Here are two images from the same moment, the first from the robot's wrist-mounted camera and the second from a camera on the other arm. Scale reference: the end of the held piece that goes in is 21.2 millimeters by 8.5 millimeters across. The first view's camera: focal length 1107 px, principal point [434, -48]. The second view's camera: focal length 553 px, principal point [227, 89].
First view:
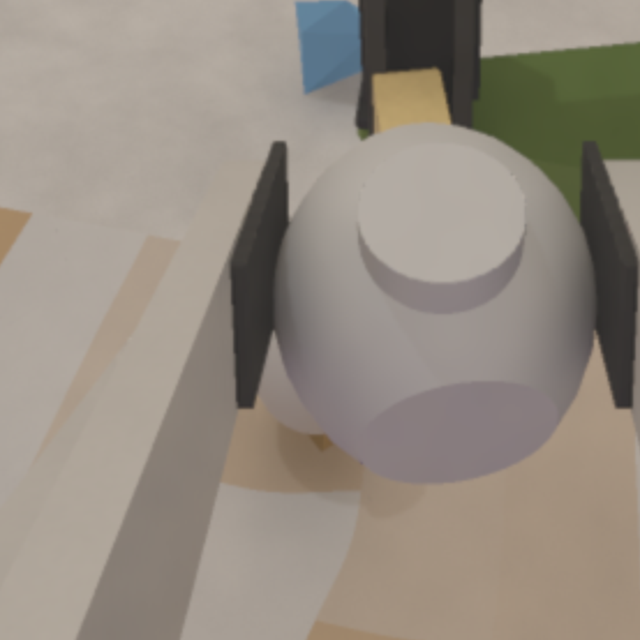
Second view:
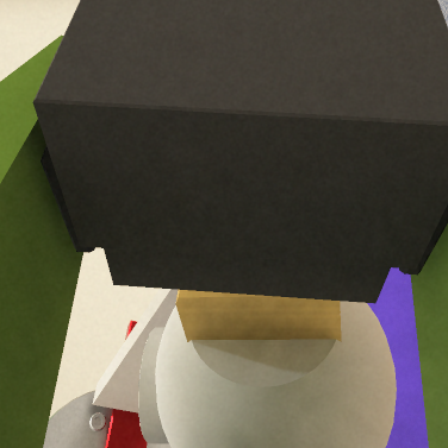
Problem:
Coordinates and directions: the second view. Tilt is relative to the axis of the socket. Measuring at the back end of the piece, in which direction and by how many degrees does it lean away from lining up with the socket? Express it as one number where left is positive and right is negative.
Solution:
-9°
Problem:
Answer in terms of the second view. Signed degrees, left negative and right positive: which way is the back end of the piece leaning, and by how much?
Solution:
+9°
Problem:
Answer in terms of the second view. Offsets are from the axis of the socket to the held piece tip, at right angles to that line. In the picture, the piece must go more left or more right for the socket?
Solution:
More left
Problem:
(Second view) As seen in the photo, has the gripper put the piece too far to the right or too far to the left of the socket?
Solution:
It has put it too far to the right.
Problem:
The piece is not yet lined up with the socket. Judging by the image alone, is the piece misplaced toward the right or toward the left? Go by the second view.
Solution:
Toward the right
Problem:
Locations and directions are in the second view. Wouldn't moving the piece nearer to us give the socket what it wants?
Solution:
Yes
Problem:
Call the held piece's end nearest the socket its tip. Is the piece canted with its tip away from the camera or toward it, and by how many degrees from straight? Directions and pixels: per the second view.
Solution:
Tip away from the camera, 8°
